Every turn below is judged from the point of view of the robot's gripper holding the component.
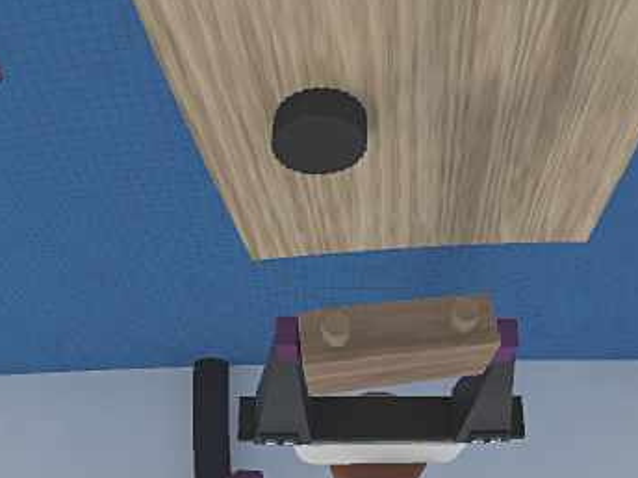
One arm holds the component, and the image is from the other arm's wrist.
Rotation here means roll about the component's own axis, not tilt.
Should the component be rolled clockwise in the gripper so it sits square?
no

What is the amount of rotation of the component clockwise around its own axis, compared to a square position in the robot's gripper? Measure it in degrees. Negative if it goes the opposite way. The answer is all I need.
8
